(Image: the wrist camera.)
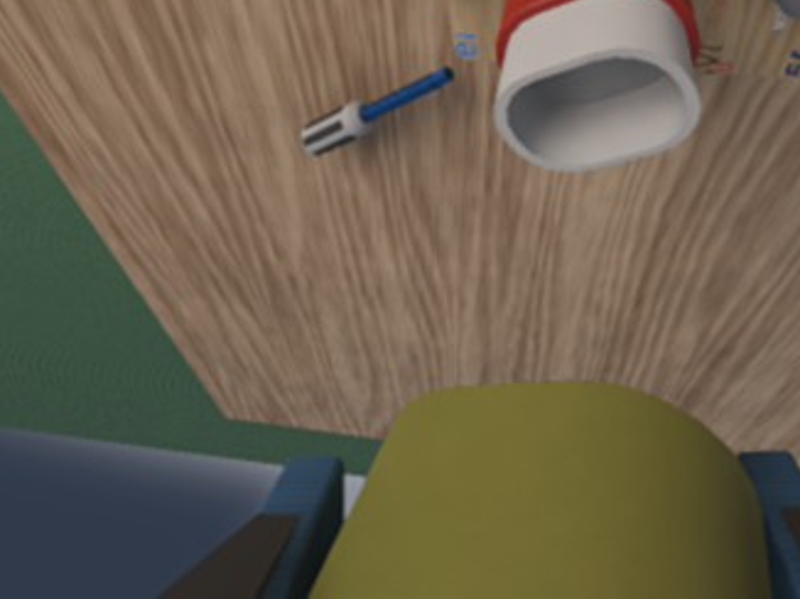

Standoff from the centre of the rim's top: 72 mm
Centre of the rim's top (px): [594, 115]
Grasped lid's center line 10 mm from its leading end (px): [546, 578]
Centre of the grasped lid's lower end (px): [561, 491]

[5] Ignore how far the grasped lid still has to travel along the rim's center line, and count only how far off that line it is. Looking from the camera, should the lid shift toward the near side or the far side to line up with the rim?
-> Near side
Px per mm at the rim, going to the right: 4.0
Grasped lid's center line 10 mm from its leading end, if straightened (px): [557, 590]

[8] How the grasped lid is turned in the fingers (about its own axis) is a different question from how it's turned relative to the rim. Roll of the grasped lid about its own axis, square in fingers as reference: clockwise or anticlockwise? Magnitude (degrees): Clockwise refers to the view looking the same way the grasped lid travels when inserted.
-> Anticlockwise, 20.2°
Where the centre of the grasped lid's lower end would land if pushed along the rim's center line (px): [577, 121]

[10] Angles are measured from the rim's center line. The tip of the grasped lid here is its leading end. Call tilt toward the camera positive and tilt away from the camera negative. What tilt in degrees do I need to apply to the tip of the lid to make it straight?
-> +18.2°

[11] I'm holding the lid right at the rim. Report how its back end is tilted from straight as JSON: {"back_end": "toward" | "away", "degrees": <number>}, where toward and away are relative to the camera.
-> {"back_end": "toward", "degrees": 18.2}

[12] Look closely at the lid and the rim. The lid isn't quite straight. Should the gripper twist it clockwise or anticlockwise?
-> anticlockwise

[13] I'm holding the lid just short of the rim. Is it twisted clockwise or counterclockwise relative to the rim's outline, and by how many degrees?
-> Clockwise, 4.3 degrees.
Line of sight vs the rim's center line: 47.0°

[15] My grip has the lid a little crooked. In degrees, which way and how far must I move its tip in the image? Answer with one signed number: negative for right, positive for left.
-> 8.4°

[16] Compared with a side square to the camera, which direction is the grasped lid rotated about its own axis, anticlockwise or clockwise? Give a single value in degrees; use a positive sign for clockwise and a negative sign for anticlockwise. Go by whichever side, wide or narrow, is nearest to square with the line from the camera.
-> -26.5

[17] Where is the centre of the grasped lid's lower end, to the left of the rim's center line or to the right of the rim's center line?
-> Left

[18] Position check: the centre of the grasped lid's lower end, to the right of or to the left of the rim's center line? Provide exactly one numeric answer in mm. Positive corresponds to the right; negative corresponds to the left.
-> -4

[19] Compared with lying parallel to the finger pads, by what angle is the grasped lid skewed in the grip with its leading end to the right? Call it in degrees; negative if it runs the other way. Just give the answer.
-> 14.0
